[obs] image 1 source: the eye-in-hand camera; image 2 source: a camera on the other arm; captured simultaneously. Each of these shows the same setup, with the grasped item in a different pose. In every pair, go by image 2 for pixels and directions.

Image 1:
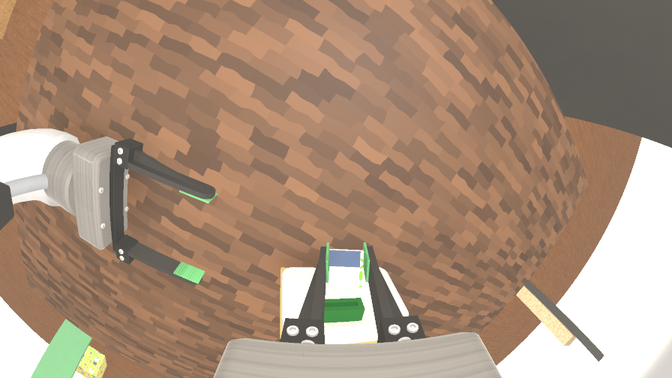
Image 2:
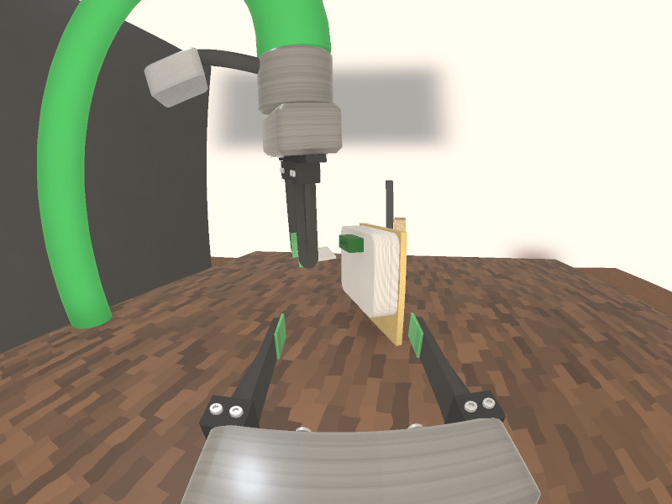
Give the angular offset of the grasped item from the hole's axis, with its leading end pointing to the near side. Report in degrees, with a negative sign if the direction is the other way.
-5
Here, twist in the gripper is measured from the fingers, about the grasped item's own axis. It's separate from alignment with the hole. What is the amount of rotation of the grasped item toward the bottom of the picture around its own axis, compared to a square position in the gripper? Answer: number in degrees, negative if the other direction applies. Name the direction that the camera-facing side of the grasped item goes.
5
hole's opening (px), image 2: (343, 243)
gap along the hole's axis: 11.0 mm

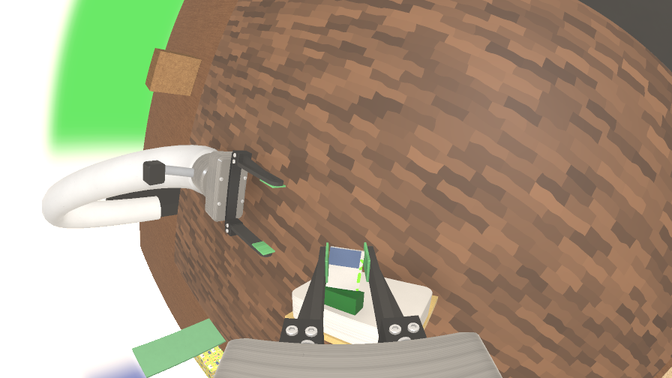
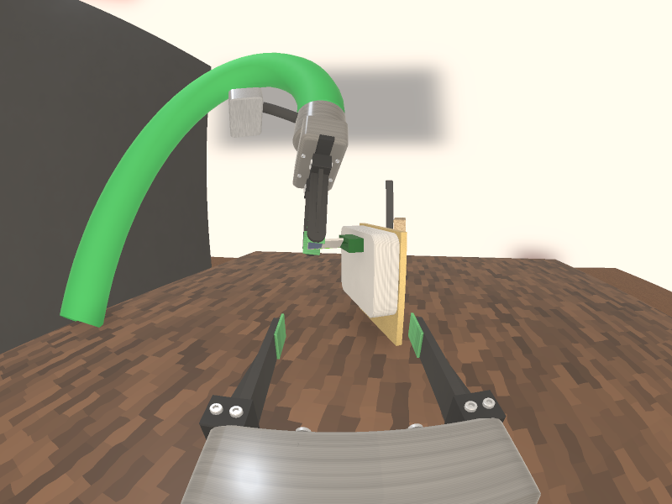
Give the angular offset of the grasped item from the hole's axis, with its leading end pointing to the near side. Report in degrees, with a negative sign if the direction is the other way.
5
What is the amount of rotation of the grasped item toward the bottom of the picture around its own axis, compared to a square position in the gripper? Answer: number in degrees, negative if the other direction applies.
7
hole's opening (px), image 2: (343, 243)
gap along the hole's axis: 1.6 mm

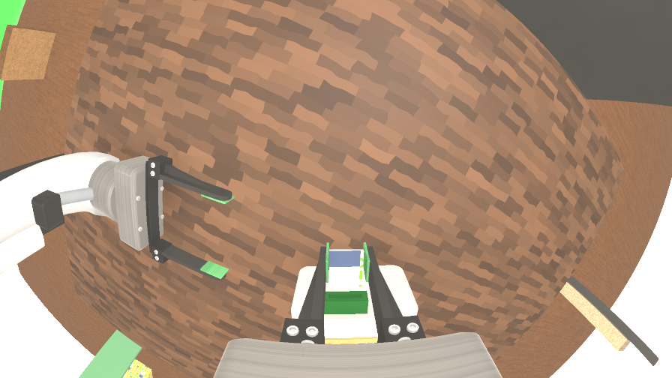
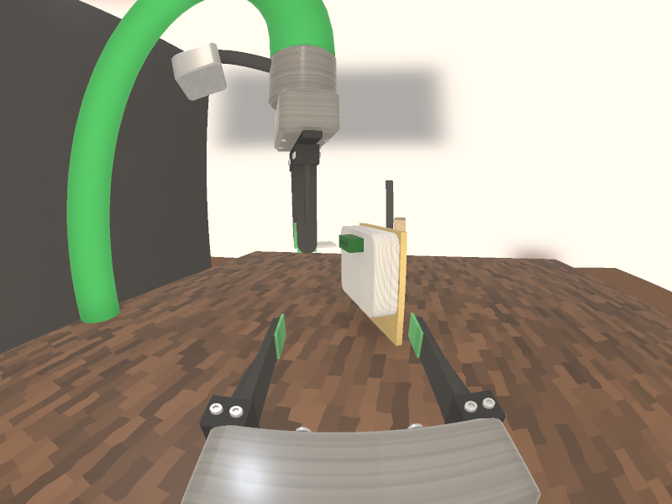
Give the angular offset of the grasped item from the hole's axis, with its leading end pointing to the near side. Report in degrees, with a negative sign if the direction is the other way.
0
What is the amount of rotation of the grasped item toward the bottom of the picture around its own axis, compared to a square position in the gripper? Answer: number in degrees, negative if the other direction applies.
0
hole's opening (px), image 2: (343, 243)
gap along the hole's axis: 9.9 mm

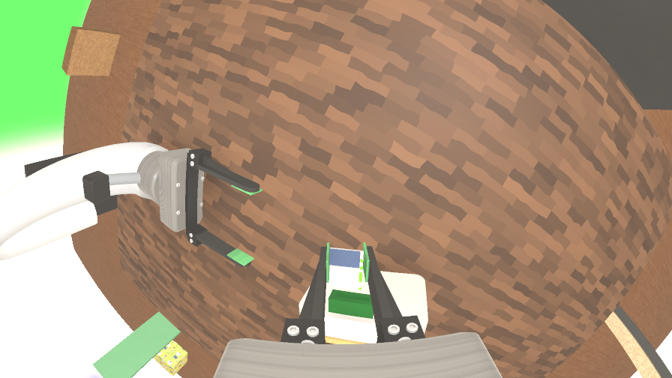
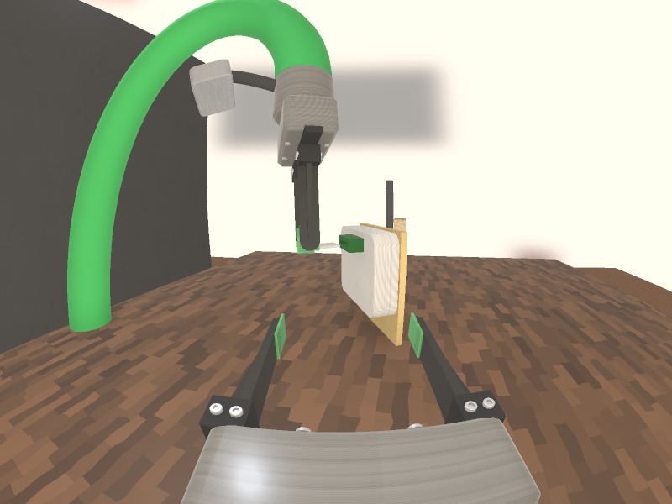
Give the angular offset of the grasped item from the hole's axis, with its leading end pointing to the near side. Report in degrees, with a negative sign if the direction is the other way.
0
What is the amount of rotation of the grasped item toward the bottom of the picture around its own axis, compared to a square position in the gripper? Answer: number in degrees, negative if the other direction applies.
13
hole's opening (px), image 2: (343, 243)
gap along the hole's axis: 8.5 mm

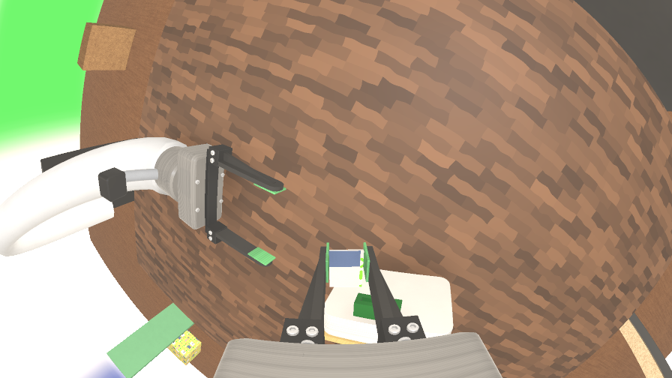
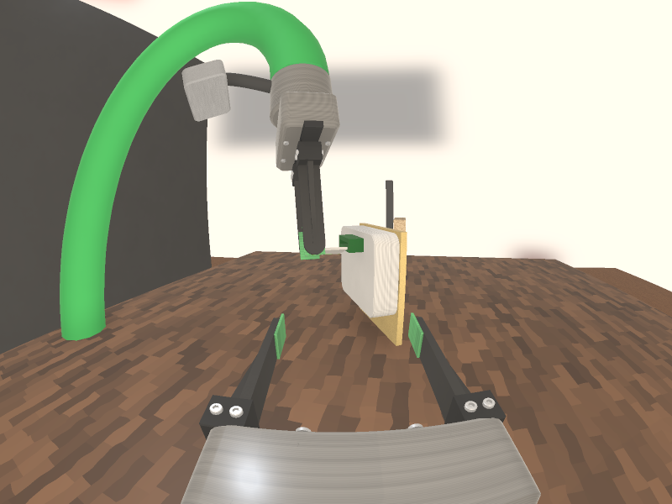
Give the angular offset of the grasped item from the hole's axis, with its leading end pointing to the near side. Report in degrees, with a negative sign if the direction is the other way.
0
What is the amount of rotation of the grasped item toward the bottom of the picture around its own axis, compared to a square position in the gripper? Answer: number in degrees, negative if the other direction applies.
0
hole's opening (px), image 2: (343, 243)
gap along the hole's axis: 7.6 mm

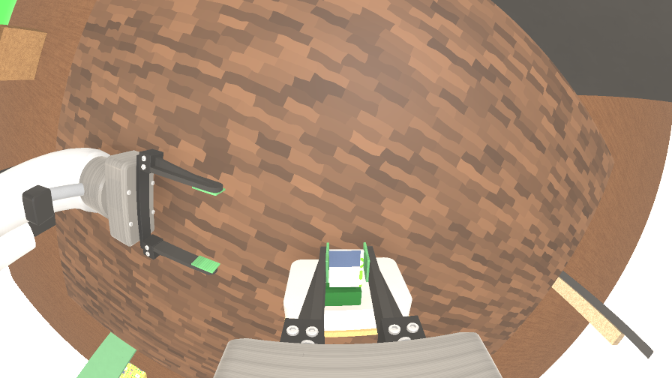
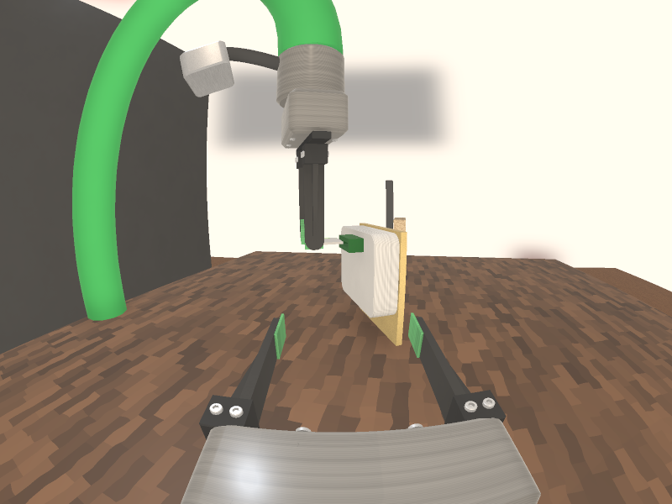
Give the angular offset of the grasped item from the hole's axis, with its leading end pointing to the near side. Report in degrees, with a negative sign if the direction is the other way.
0
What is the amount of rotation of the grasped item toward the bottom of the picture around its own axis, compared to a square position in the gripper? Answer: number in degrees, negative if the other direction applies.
0
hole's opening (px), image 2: (343, 243)
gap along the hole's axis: 2.5 mm
